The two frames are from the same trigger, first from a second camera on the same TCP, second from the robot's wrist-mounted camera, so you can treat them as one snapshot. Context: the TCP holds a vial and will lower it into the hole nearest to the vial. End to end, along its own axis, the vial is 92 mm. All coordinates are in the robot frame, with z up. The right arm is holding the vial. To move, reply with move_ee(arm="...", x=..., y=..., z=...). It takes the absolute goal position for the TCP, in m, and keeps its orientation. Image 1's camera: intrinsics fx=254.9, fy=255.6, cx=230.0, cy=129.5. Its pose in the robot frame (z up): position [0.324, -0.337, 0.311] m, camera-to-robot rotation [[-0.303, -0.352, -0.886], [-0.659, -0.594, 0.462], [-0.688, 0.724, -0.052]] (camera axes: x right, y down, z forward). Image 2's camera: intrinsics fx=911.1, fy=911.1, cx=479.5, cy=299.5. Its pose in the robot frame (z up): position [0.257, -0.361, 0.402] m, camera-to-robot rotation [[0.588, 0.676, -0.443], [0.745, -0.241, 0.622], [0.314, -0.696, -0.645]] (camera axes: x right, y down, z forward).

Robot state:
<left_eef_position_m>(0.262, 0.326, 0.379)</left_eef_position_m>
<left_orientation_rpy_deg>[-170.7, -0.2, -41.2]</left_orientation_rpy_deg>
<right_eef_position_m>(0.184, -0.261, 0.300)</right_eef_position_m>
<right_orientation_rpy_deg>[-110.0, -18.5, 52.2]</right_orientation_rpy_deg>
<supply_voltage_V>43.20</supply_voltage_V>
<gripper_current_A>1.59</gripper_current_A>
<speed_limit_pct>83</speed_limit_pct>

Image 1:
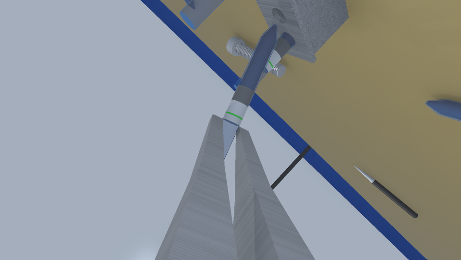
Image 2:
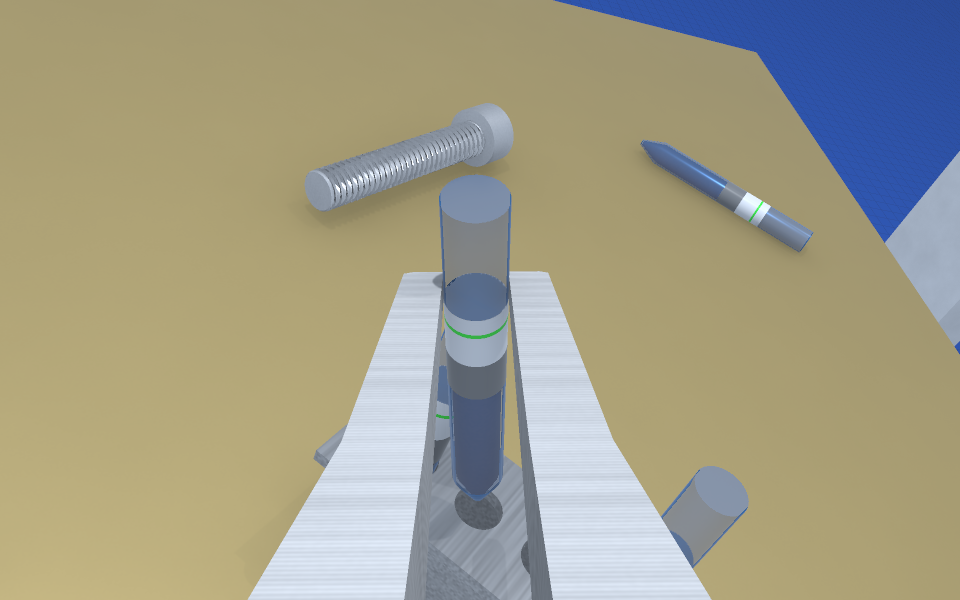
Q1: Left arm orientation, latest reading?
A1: [-170.7, -0.2, -41.2]
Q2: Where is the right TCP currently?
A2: (0.184, -0.261, 0.300)
